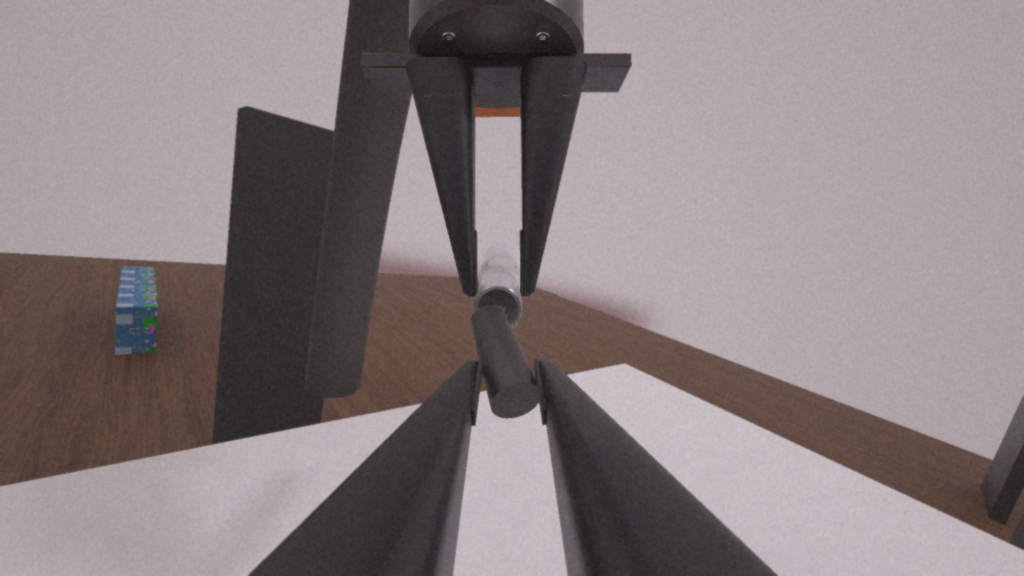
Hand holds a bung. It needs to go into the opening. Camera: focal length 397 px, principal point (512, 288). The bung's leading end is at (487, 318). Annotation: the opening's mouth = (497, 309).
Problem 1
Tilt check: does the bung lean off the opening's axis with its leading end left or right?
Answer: Left
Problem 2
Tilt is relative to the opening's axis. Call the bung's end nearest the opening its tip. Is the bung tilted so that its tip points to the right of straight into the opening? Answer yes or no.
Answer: no
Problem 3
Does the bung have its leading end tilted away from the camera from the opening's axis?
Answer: No
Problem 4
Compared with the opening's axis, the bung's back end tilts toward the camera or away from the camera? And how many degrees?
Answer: Away, 21°
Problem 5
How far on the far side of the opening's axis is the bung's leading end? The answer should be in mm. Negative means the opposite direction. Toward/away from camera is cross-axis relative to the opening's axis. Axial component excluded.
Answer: 3
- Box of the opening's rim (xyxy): [477, 289, 518, 329]
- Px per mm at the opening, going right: 2.9
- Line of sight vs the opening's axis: 16°
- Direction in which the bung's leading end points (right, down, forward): [-0.27, -0.56, 0.78]
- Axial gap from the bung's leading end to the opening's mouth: 3 mm
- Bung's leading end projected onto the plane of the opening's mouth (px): (487, 315)
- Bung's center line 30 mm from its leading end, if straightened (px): (481, 351)
